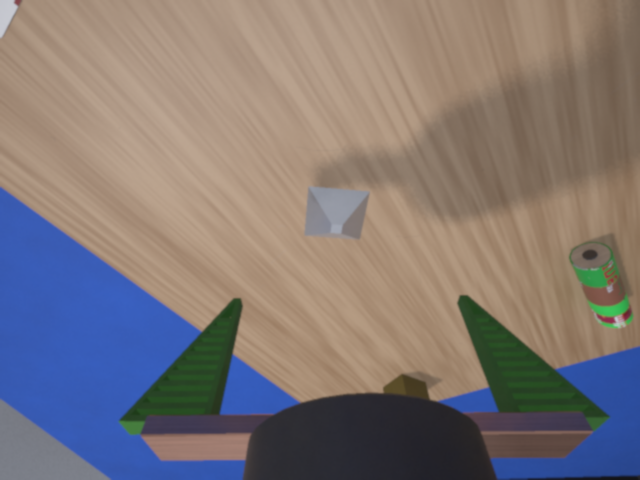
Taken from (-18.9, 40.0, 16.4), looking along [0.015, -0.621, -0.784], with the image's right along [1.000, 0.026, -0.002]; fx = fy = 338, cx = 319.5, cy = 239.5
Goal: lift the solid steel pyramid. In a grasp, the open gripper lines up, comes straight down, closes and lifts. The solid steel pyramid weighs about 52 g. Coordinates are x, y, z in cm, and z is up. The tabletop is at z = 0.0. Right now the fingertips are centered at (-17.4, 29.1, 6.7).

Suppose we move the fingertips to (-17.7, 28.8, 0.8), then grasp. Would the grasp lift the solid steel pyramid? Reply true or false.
false
